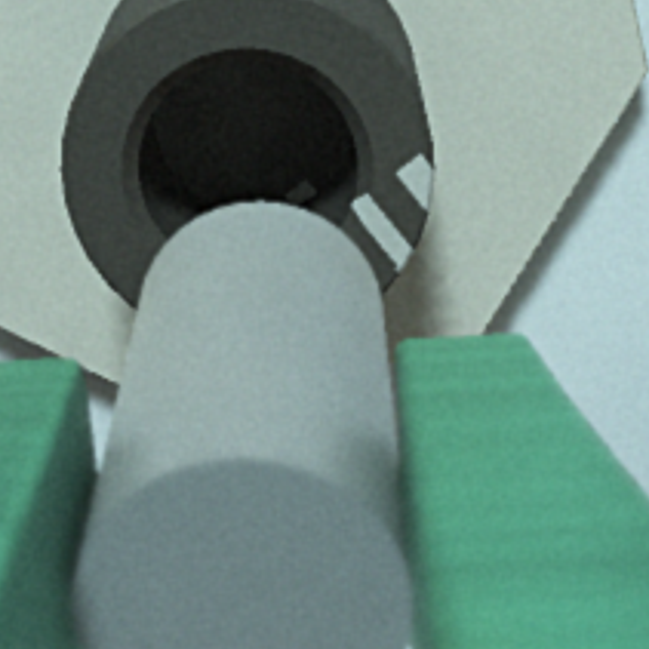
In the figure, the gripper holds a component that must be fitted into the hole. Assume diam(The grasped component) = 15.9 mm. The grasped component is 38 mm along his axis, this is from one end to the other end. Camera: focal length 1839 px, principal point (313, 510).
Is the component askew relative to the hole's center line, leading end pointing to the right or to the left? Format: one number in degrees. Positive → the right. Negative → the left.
0.0
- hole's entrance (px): (247, 175)
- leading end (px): (261, 320)
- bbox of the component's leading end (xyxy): [139, 202, 382, 431]
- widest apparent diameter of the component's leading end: 243 px
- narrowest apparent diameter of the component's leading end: 227 px
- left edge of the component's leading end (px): (139, 309)
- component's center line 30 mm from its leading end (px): (247, 531)
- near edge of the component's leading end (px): (271, 202)
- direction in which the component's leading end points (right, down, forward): [0.00, -0.45, 0.89]
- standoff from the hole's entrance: 33.1 mm
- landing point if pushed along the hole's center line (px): (270, 174)
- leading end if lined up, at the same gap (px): (233, 321)
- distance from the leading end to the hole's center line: 1.8 mm
